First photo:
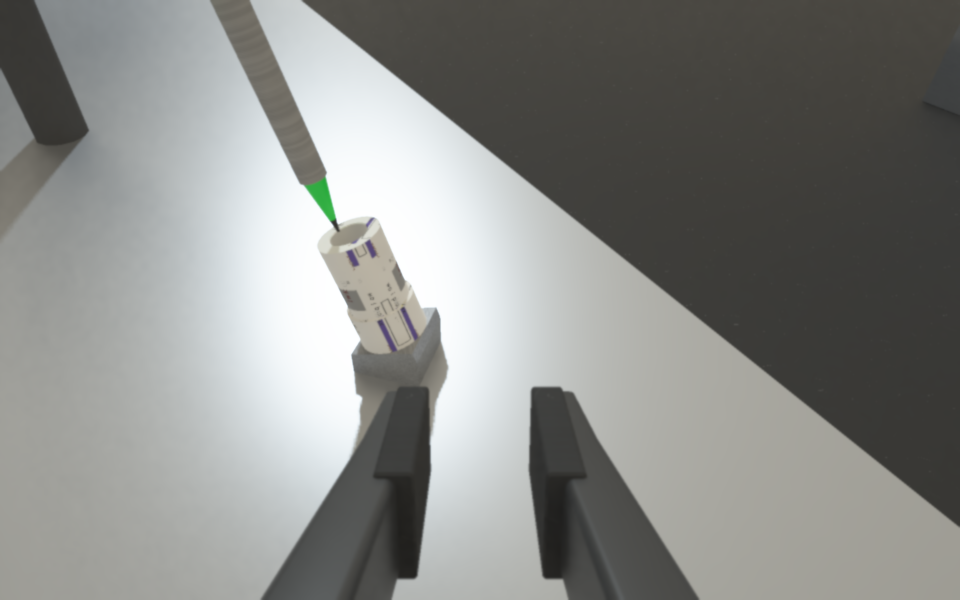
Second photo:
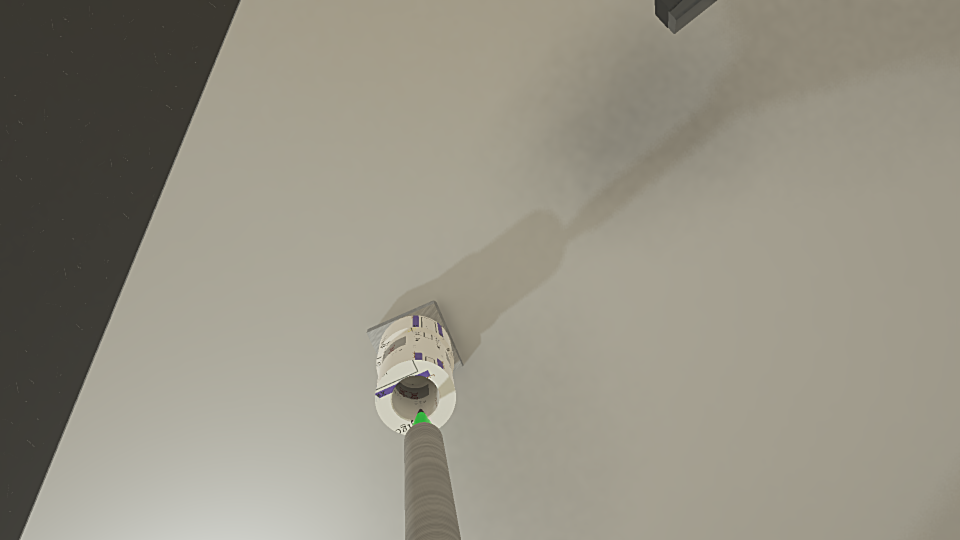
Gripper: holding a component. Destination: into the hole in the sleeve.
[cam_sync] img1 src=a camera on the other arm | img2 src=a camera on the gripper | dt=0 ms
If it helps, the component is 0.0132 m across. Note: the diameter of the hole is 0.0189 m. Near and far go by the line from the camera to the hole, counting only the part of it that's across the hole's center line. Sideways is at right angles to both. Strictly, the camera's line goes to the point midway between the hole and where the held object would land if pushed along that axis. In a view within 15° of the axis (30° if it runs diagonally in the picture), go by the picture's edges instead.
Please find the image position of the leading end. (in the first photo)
[338, 231]
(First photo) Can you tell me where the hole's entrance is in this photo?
[348, 234]
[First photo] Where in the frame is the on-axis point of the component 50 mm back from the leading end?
[293, 135]
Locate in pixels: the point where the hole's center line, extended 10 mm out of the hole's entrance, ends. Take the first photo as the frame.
[339, 215]
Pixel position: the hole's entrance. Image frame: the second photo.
[415, 398]
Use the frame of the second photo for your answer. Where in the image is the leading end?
[420, 410]
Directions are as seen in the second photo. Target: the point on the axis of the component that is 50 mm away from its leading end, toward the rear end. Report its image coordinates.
[426, 468]
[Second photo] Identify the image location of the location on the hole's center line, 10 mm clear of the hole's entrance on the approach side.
[415, 409]
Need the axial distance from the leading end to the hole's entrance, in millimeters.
2.0 mm
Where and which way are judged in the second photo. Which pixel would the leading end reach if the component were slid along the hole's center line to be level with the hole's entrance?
[420, 408]
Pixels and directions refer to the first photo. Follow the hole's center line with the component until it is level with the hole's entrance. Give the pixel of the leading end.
[340, 234]
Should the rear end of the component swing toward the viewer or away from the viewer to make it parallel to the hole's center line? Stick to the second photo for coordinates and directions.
away
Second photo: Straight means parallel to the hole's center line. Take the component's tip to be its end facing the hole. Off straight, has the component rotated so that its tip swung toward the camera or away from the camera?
Away from the camera
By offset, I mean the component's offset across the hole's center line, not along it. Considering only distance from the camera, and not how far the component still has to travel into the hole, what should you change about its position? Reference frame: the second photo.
Move it closer to the camera
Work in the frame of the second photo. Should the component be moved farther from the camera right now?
No
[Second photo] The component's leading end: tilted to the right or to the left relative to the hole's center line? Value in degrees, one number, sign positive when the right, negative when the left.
-1
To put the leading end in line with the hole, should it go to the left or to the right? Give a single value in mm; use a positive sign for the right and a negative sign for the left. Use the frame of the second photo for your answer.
-1.8
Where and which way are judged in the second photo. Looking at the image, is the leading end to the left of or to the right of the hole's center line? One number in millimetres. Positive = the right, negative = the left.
+1.8
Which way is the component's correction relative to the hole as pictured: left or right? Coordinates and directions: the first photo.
Right
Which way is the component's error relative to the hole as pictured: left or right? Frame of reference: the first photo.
Left
